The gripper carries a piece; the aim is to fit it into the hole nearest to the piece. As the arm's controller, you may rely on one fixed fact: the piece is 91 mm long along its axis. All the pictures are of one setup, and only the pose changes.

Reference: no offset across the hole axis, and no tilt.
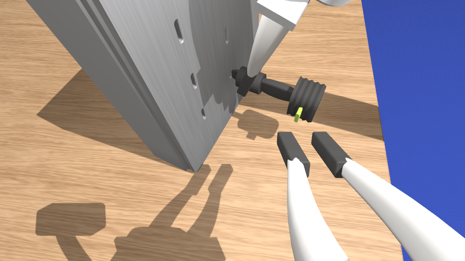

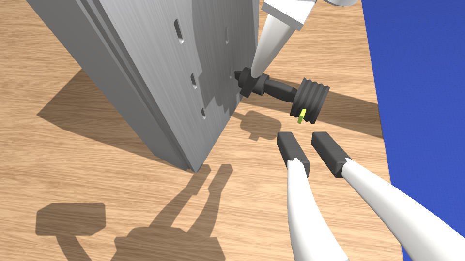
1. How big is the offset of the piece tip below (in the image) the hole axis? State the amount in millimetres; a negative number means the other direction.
0.0
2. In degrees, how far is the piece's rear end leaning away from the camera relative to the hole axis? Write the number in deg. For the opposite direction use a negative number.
0
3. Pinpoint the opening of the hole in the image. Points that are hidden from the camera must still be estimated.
(230, 72)
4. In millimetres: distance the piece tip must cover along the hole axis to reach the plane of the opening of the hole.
5.4 mm

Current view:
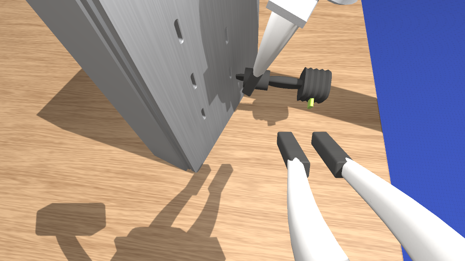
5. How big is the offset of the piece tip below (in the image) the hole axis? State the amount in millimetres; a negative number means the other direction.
+1.6
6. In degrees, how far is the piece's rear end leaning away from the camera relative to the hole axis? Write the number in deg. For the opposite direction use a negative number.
+14
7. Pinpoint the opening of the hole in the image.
(230, 72)
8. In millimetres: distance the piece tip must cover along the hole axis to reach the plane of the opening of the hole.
6.3 mm

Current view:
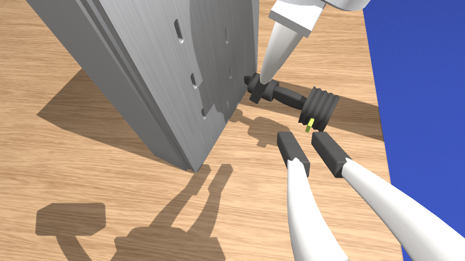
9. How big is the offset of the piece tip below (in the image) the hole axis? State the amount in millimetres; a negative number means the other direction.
+1.3
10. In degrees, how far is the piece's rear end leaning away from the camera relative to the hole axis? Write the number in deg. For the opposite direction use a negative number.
-2
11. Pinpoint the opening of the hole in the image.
(230, 72)
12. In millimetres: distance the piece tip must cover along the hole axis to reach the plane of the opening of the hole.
16.1 mm

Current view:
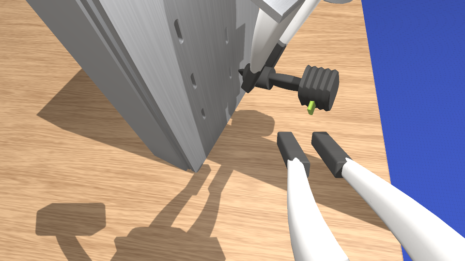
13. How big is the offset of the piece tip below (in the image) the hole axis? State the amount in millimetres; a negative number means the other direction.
-3.7
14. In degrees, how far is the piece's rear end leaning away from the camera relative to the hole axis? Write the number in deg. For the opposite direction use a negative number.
-10
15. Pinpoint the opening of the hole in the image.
(230, 72)
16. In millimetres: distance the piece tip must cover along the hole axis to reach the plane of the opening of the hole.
11.6 mm

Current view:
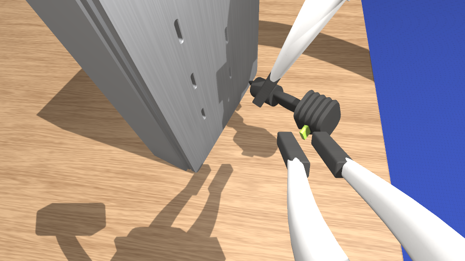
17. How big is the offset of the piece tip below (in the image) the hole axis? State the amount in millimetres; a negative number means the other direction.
+3.6
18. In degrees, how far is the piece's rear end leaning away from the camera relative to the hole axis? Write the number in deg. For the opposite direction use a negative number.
-21
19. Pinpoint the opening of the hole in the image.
(230, 72)
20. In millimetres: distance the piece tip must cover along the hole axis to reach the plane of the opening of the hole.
23.2 mm

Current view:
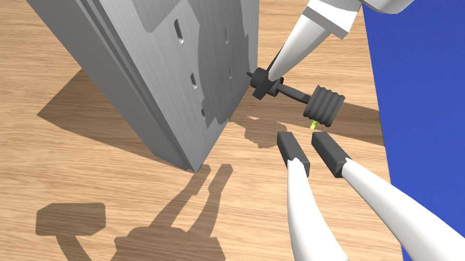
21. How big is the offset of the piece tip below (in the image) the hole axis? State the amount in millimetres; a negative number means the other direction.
-5.0
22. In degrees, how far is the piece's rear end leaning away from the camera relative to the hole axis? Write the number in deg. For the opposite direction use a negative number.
-3
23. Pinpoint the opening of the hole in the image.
(230, 72)
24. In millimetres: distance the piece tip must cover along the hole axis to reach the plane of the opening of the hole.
19.7 mm

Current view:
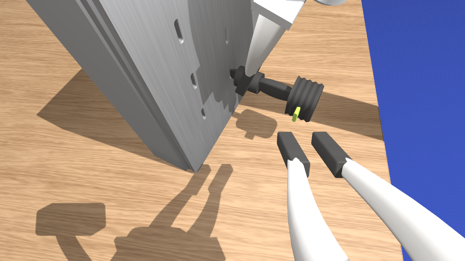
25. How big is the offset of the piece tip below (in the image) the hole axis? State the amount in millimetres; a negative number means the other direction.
+0.1
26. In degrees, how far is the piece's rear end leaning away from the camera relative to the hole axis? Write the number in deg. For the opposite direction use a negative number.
0
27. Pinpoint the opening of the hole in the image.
(230, 72)
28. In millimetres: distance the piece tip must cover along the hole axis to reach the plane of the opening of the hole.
0.2 mm
